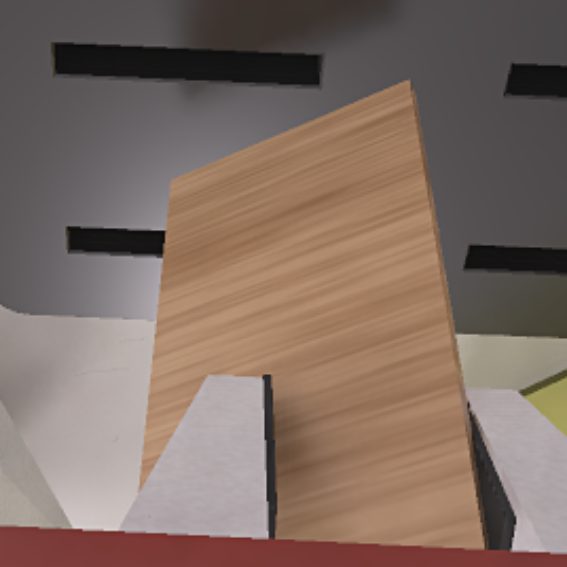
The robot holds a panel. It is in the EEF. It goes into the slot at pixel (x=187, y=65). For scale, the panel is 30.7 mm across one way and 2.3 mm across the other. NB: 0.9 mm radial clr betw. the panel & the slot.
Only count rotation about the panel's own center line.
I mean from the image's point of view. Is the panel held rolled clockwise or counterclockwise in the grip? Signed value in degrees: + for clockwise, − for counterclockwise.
-29
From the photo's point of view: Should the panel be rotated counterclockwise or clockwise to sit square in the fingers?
clockwise
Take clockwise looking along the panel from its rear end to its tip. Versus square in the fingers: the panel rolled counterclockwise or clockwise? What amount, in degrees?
counterclockwise, 29 degrees
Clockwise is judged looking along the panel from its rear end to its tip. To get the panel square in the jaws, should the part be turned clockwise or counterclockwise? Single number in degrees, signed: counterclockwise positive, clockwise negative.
-29
